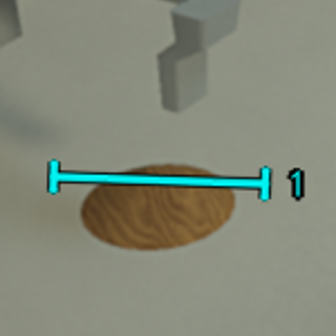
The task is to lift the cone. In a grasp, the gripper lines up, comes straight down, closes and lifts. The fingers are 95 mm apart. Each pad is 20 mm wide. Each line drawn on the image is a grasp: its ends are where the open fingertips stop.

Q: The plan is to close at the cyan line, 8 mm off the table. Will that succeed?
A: No.
